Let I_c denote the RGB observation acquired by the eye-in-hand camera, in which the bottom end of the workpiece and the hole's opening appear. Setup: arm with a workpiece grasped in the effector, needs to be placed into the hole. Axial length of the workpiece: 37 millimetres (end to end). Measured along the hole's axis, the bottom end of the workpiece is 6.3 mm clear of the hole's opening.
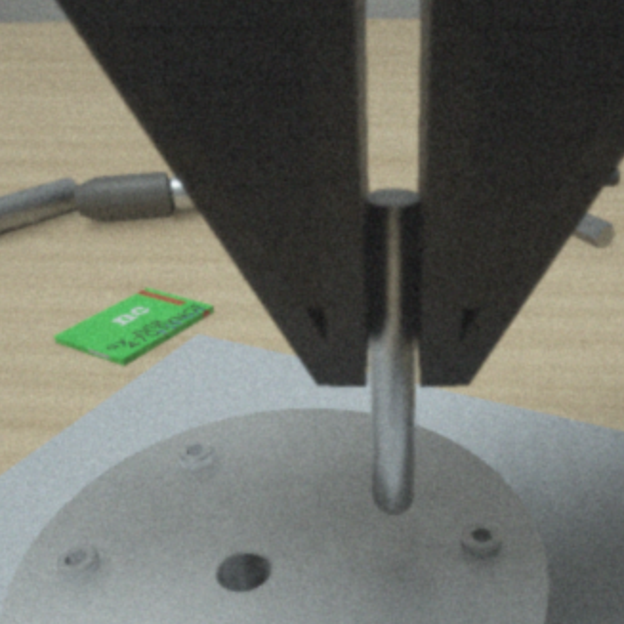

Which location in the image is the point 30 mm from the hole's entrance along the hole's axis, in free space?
(202, 351)
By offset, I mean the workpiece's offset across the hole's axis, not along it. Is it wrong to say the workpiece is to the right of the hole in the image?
No
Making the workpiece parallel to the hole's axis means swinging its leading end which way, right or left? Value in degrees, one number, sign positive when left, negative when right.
-1
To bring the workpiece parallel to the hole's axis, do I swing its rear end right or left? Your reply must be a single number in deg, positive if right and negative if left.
-1
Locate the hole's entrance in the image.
(244, 570)
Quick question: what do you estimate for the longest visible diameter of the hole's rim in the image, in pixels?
53 px
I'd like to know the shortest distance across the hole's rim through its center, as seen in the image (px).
37 px
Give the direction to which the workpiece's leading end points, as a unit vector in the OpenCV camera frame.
[0.00, 0.82, 0.57]
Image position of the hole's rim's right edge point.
(270, 567)
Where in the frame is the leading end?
(393, 509)
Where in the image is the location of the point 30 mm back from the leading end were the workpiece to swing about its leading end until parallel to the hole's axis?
(387, 272)
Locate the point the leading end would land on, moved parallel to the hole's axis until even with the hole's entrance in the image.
(394, 548)
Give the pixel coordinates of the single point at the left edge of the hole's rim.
(218, 574)
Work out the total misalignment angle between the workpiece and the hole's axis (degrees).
1°
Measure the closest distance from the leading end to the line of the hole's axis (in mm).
18 mm
